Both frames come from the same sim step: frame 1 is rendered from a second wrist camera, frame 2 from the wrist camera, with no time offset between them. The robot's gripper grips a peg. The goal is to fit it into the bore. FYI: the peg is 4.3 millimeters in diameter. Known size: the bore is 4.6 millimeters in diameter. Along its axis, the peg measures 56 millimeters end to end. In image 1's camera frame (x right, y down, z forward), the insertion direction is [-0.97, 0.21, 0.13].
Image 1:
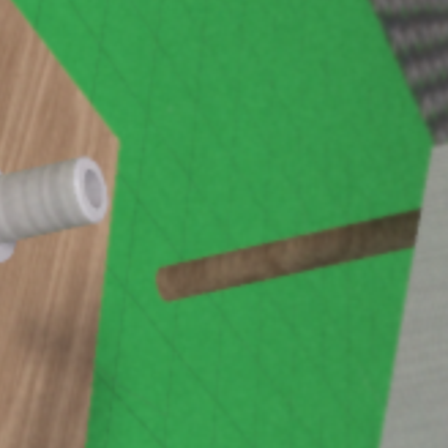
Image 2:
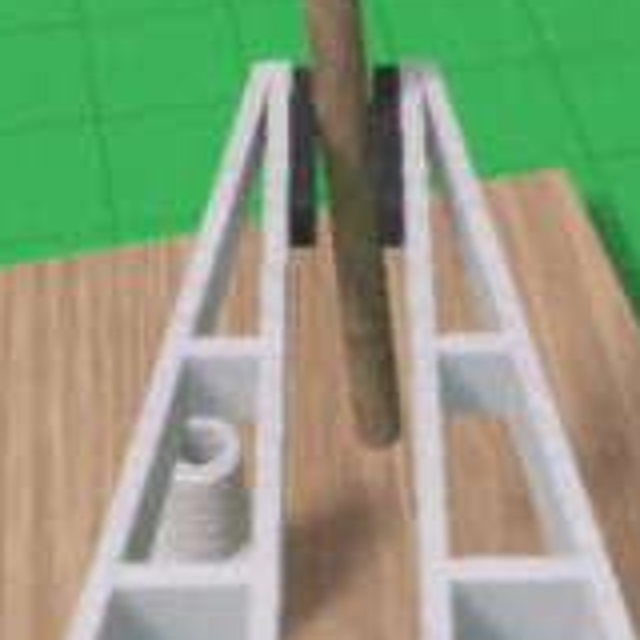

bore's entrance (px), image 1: (93, 189)
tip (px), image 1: (165, 284)
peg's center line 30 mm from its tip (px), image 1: (398, 232)
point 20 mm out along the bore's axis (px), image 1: (260, 152)
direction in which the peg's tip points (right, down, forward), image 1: [-0.95, 0.23, 0.22]
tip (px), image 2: (378, 429)
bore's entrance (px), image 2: (199, 445)
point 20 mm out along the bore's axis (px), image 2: (187, 291)
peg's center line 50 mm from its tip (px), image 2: (334, 23)
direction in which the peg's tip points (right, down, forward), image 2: [0.06, 0.75, 0.66]
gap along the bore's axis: 1.9 mm
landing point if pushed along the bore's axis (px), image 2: (378, 443)
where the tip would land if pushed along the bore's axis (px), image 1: (150, 287)
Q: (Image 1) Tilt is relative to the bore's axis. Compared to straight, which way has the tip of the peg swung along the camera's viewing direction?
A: Away from the camera
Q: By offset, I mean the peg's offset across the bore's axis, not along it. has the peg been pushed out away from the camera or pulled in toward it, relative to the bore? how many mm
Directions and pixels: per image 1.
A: pushed out away from the camera, 10.2 mm
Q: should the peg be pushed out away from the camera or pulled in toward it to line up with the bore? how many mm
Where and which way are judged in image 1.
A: pulled in toward the camera, 10.2 mm
